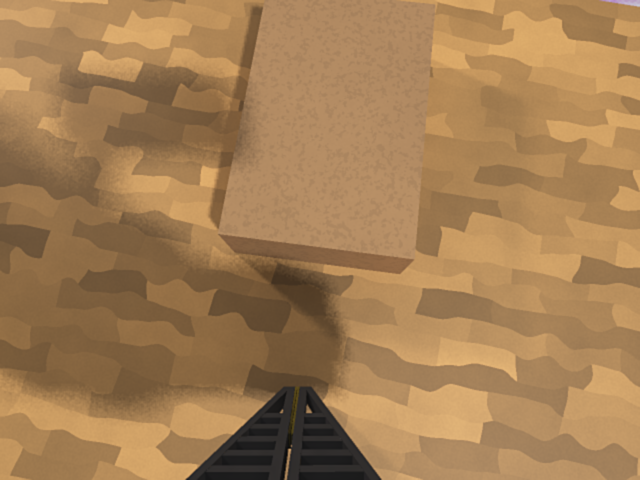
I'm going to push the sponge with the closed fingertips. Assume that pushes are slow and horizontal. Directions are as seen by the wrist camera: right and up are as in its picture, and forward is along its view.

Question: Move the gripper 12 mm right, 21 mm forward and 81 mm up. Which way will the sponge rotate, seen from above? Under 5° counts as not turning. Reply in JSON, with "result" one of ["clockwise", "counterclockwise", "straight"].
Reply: {"result": "straight"}

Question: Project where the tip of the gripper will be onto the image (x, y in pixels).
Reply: [327, 187]
